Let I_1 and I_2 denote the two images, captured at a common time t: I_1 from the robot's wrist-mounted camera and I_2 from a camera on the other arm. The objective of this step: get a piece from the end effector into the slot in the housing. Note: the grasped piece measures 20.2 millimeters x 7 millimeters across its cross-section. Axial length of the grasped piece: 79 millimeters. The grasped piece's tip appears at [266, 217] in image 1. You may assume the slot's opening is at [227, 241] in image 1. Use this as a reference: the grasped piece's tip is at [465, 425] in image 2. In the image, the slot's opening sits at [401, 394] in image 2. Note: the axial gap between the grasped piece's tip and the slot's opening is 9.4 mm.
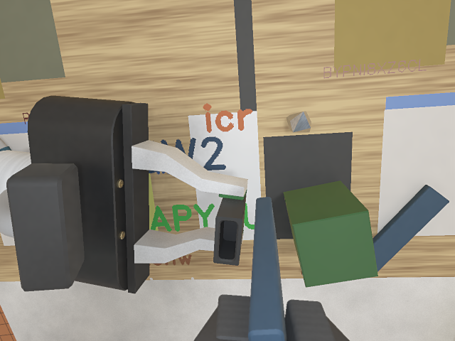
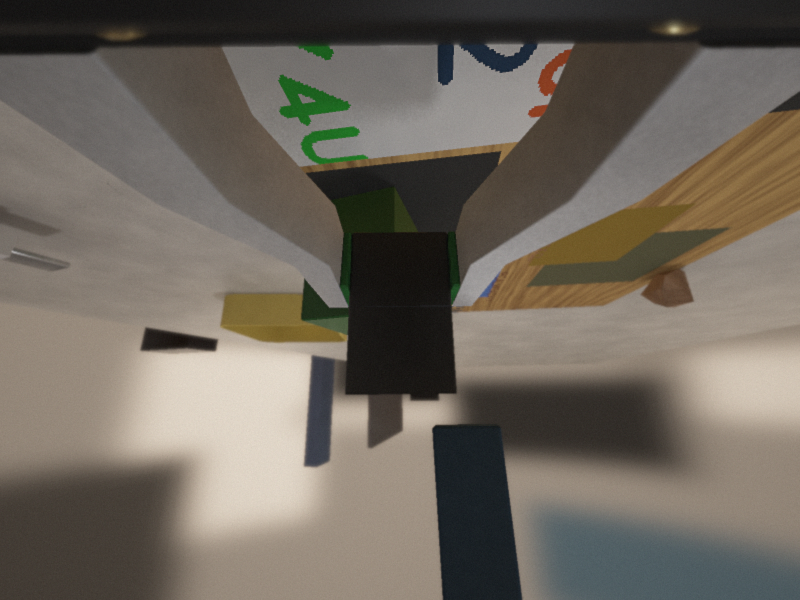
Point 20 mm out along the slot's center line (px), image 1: [222, 263]
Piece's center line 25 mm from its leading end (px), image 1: [267, 243]
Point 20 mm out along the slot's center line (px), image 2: [401, 482]
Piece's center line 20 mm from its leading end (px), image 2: [472, 500]
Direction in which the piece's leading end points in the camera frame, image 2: [-0.03, -0.95, 0.30]
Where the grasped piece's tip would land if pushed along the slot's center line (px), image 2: [463, 393]
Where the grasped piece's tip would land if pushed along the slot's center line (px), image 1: [265, 209]

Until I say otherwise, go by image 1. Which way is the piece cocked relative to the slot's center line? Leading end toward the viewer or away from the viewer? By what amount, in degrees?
1° away

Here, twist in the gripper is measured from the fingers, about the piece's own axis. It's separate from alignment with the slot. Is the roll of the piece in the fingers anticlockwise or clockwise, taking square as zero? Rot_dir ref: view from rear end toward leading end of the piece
Anticlockwise

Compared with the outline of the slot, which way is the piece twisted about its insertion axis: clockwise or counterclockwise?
It's twisted counterclockwise.

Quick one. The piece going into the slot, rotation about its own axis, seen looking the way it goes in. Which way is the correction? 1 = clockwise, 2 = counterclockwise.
1

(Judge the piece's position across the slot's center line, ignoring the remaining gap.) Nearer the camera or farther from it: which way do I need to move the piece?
Farther from it.

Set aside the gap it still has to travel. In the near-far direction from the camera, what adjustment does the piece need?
Move it farther from the camera.
